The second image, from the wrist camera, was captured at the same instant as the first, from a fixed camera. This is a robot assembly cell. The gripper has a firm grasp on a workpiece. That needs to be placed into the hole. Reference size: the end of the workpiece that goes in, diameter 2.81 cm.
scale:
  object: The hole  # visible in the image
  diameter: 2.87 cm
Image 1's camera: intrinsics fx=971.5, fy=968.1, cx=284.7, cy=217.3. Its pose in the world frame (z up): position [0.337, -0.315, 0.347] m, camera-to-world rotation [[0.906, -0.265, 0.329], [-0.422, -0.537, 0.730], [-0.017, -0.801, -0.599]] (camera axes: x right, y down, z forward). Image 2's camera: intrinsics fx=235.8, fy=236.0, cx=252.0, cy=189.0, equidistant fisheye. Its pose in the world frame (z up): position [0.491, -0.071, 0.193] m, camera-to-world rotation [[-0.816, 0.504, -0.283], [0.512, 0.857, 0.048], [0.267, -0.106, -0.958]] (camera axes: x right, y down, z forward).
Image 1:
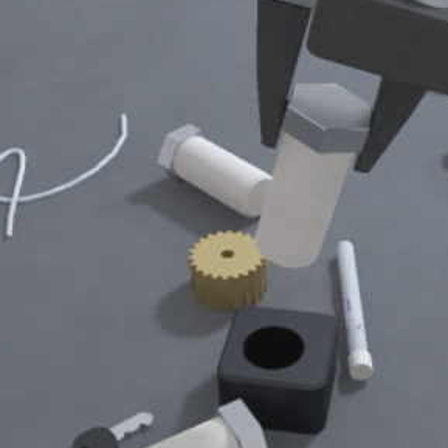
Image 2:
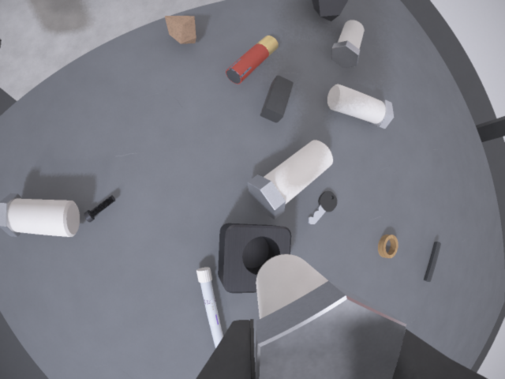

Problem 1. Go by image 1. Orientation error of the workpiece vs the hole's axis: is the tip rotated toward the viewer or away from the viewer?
away
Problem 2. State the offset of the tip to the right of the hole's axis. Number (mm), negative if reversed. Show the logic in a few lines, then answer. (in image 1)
Tip at (285, 248), hole at (273, 347)
Gap along the axis ≈ 56.3 mm
Pushed straight in, it lands at (287, 343)
Its miss has a component of 14.3 px to the right
Scale that way ≈ 2.17 px/mm
Offset = 14.3 / 2.17 = 6.6 mm
Answer: 6.6
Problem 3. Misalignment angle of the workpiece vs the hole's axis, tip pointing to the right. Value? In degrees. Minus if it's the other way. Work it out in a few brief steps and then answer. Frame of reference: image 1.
Tip at (285, 248)
50 mm back along its center line: (315, 155)
If it were straight, that would be at (283, 150)
The difference has a component of 31.8 px to the right
At about 2.52 px/mm, that's 31.8 / 2.52 = 12.6 mm
Its back end leans asin(12.6 / 50) = 15° that way, so its tip points to the left
Answer: -15
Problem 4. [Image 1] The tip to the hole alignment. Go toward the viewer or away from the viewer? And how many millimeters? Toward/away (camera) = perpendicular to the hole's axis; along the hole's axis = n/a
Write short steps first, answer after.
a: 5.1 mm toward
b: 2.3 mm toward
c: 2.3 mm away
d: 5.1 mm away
Image 1: tip at (285, 248), hole at (273, 347)
Image 2: tip at (284, 281), hole at (261, 256)
Let g be the gap along the axis, d the offset away from image 1's camera, and s the offset to the right in image 1
s ≈ 6.6 mm
In image 1 it looks 41.8 mm out along the axis: 0.71 g + 0.7 d - 0.01 s = 41.8
In image 2 it looks 5.9 mm across the axis (down is positive): 0.79 d + 0.62 s = 5.9
Solving: g = 56.7 mm, d = 2.3 mm
Answer: b
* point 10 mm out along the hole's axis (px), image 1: (272, 331)
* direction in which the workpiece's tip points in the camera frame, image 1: [-0.24, 0.77, 0.60]
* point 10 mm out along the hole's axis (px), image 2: (266, 258)
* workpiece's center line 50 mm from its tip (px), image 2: (309, 327)
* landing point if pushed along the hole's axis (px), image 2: (253, 260)
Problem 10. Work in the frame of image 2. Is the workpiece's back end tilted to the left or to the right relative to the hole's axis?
left
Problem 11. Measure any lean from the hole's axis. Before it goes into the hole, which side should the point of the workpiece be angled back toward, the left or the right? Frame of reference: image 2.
It should be angled back toward the left.
